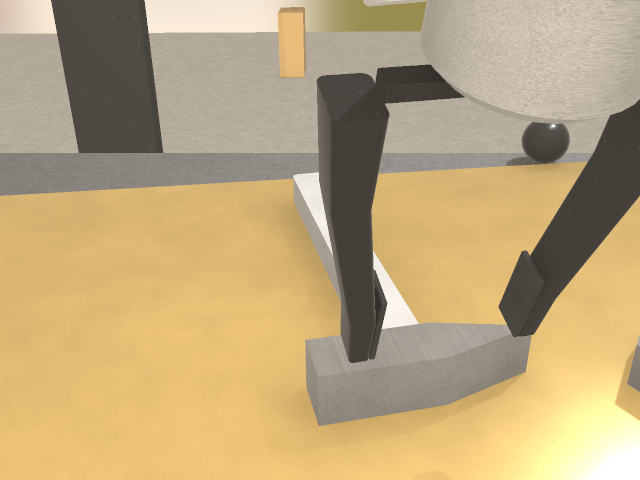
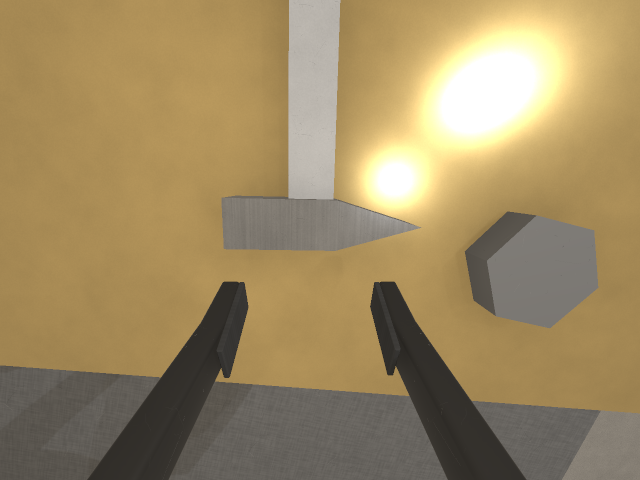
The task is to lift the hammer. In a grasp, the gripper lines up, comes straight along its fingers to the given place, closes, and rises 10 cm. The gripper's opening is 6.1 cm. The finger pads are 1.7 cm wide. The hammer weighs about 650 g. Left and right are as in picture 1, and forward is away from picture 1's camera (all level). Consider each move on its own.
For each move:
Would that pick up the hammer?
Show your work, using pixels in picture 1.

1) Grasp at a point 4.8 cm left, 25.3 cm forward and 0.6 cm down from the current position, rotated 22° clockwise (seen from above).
Open fingertips: [282, 144] and [362, 147]
Their height above the table: 4.9 cm
Way in: clear.
Between the pads: nothing. They close 2.6 cm short of it.
Answer: No

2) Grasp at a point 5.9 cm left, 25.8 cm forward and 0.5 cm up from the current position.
Open fingertips: [268, 132] and [347, 126]
Their height above the table: 6.1 cm
Way in: clear.
Between the pads: nothing. They close 3.9 cm short of it.
Answer: No
